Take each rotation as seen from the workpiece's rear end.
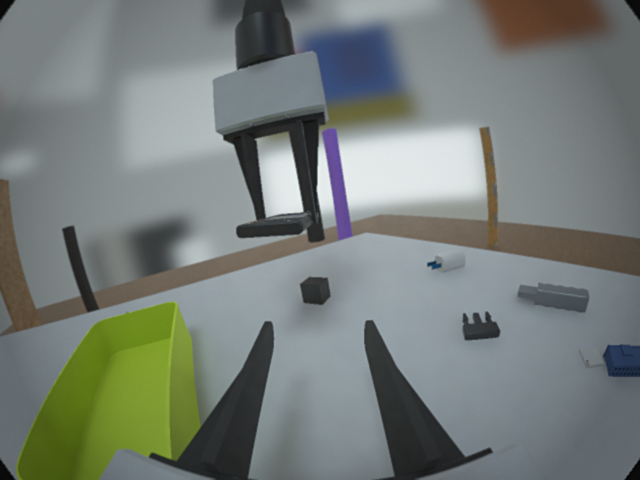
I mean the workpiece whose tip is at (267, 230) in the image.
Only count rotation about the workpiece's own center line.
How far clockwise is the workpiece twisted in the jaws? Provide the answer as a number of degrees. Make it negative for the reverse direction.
-4.6
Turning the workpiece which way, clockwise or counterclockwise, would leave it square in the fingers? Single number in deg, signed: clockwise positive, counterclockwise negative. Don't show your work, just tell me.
4.6
